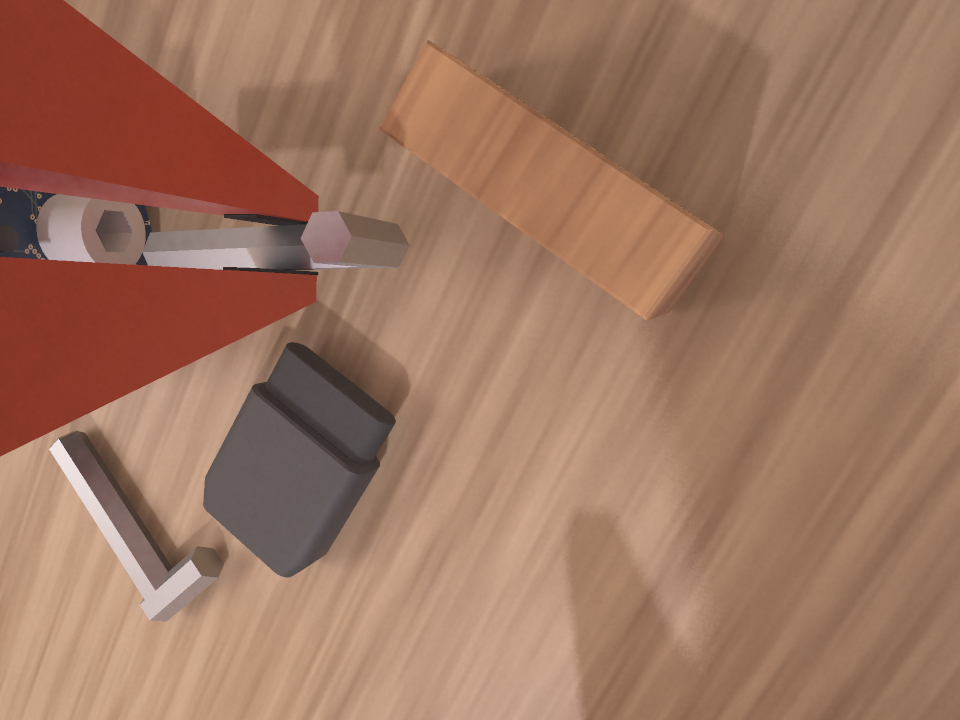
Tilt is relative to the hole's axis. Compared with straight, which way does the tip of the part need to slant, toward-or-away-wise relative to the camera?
Away from the camera
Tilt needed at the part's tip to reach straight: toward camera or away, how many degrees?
Away, 2°
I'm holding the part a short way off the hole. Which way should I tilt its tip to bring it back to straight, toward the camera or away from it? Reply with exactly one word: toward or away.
away
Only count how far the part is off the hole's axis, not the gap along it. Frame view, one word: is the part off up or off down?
down
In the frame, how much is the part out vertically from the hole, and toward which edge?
4.4 mm, toward the bottom edge
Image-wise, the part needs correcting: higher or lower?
Higher
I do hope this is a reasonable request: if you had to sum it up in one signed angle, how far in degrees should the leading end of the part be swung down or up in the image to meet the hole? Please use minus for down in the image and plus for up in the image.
+2°
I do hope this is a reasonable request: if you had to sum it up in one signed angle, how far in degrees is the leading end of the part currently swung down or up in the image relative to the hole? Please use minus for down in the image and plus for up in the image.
-2°
